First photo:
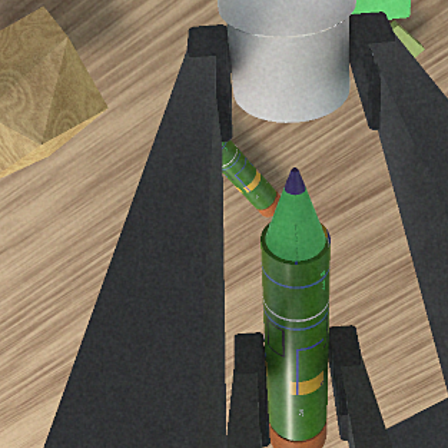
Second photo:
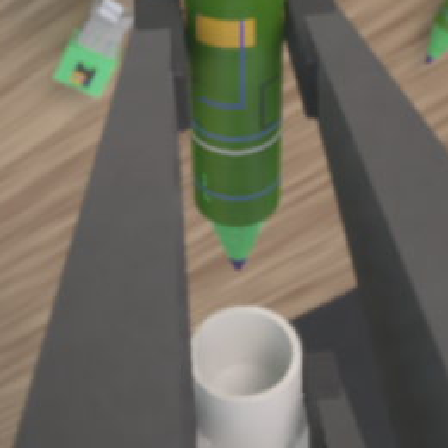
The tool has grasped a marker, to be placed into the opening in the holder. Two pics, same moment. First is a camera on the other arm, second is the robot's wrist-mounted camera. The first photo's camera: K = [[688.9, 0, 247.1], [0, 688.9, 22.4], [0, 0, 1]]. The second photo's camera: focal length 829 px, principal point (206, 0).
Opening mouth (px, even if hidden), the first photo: (291, 88)
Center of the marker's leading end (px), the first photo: (294, 169)
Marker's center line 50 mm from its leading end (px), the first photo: (296, 312)
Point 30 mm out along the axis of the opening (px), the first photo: (296, 187)
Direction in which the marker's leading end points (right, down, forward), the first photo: [-0.04, -0.90, -0.43]
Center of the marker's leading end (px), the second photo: (237, 267)
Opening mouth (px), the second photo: (244, 351)
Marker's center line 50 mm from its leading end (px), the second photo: (234, 92)
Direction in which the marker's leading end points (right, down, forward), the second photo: [0.03, 0.85, 0.52]
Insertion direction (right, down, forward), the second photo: [0.07, 0.87, 0.49]
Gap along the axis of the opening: 26 mm
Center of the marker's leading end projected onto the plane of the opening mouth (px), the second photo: (243, 343)
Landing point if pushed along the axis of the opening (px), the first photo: (290, 83)
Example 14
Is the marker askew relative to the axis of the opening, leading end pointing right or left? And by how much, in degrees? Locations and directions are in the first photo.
Right, 2 degrees
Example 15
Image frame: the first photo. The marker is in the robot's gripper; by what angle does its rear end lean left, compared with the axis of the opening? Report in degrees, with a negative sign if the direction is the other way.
2
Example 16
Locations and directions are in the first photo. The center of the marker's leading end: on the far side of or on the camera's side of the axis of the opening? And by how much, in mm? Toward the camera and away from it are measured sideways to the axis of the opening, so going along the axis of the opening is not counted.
Far side, 2 mm
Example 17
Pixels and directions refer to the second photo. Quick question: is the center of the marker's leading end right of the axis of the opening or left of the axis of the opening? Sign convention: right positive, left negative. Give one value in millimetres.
0
